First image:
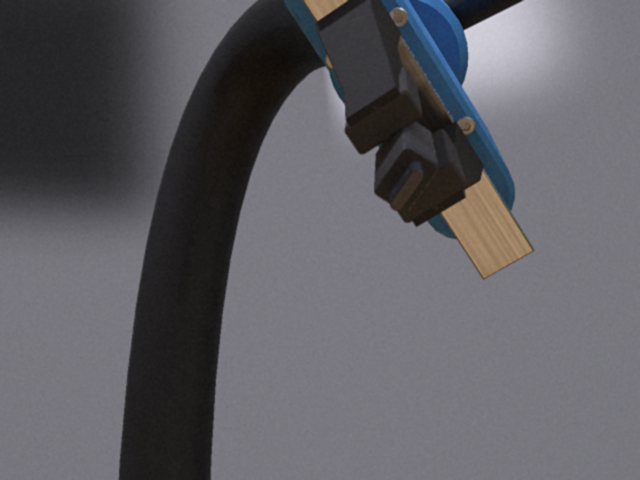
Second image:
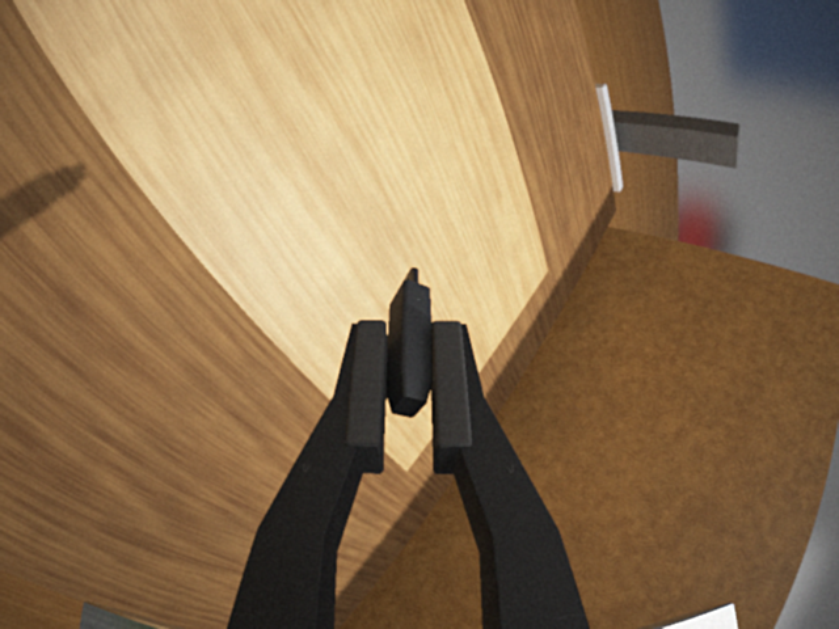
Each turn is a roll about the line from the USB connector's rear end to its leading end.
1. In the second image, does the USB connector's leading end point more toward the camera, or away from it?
away
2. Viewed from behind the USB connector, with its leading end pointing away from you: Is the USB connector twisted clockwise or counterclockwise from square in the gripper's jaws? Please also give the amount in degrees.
23° clockwise
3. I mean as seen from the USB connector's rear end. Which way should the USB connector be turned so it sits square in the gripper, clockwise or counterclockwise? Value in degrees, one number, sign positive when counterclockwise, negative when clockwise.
23
